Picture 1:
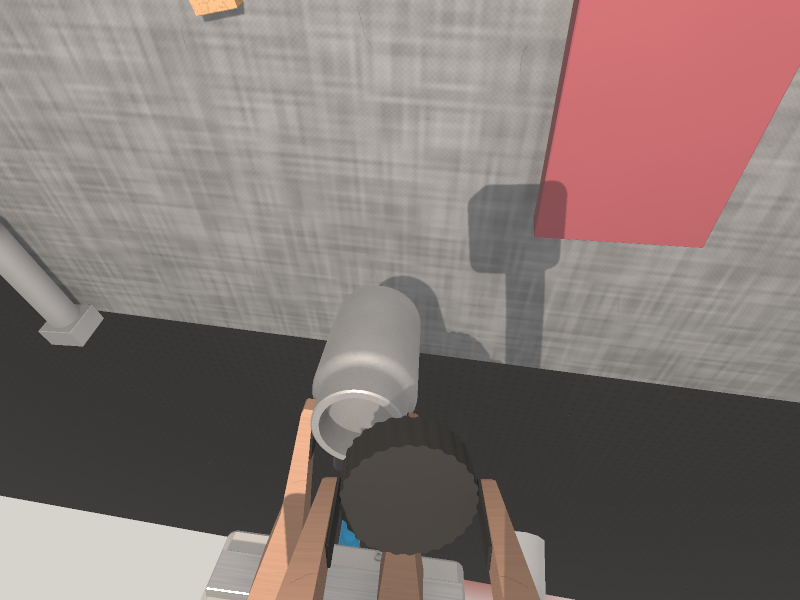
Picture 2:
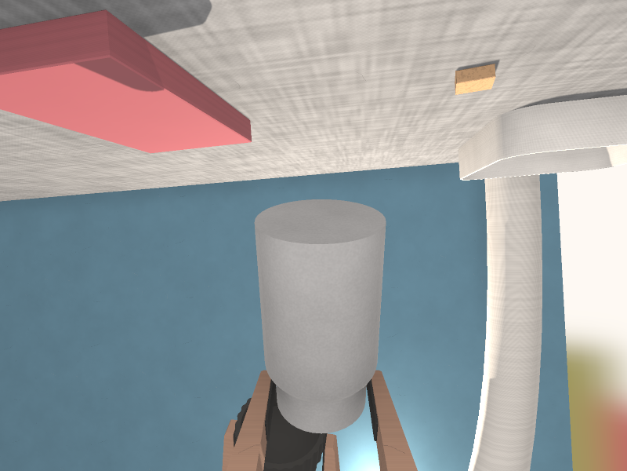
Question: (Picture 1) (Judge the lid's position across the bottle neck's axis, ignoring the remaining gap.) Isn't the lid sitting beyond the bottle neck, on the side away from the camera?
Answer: No
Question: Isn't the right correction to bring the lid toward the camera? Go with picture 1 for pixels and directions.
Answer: No
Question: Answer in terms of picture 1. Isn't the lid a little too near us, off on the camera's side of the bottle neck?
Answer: Yes
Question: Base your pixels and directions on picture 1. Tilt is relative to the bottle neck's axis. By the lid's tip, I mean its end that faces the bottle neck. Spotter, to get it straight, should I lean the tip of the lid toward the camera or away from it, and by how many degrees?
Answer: Toward the camera, 7°
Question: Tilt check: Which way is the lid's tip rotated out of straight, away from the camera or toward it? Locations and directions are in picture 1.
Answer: The tip is rotated 7° away from the camera.
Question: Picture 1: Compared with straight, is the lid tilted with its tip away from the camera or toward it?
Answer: It's tilted with its tip away from the camera.
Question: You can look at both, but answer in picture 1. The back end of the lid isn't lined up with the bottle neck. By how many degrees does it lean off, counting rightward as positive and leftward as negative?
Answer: +5°
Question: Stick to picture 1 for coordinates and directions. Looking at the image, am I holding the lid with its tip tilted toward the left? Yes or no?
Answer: Yes
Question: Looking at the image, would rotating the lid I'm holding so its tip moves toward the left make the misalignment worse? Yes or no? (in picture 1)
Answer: Yes
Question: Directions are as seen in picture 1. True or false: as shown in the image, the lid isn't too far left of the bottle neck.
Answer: True
